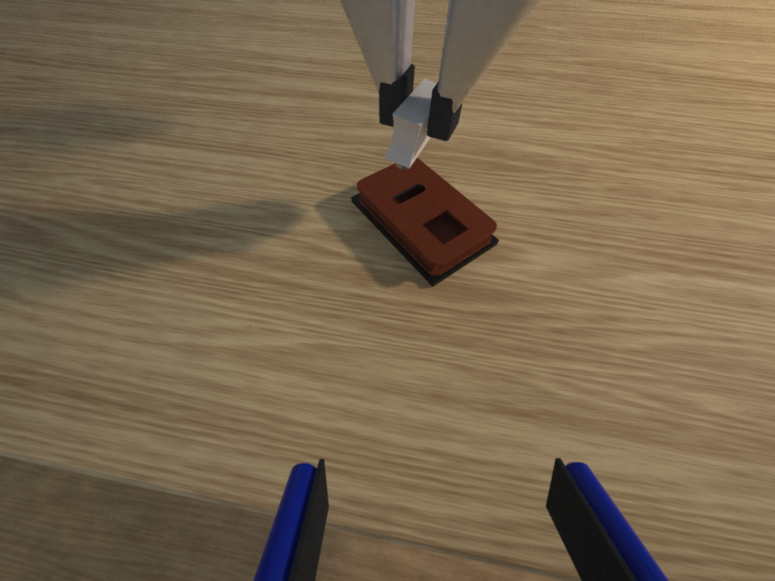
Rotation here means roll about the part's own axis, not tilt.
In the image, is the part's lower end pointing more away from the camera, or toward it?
Away
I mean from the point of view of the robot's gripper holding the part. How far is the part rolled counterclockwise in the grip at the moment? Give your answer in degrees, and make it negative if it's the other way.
0
